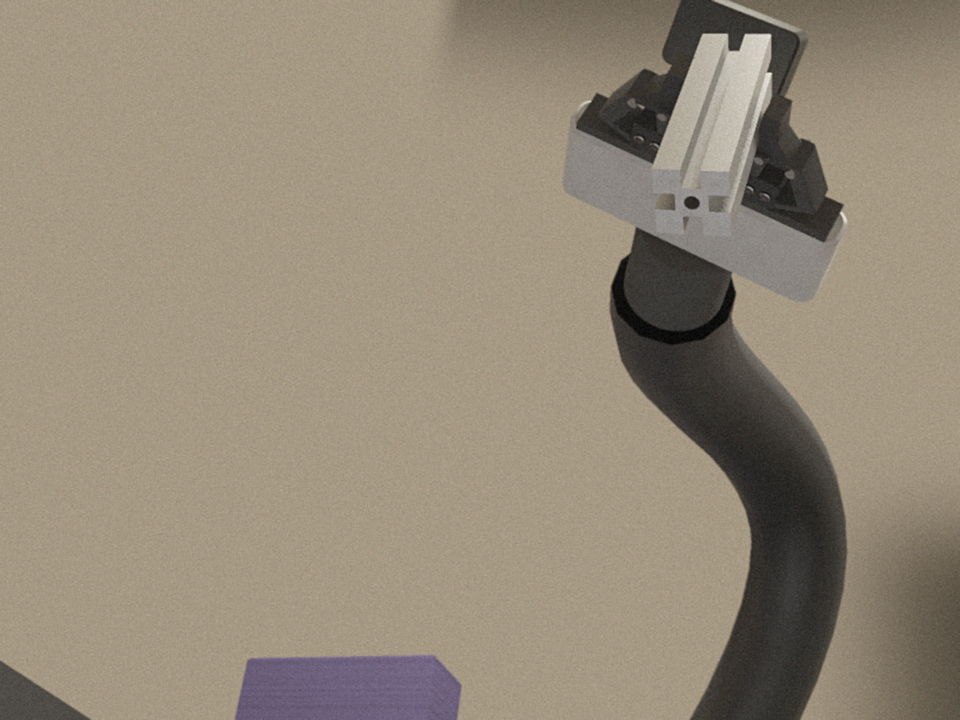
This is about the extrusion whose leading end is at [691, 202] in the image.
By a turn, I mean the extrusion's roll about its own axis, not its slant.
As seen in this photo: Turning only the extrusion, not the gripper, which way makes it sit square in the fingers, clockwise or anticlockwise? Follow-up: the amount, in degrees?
20° clockwise
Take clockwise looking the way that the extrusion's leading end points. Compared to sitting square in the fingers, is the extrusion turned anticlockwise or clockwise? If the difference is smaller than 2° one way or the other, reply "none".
Clockwise
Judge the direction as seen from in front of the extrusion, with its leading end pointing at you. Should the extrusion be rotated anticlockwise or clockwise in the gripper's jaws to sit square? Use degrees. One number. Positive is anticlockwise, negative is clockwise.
-20
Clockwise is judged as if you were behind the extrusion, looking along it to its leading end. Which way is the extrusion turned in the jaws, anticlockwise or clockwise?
Clockwise
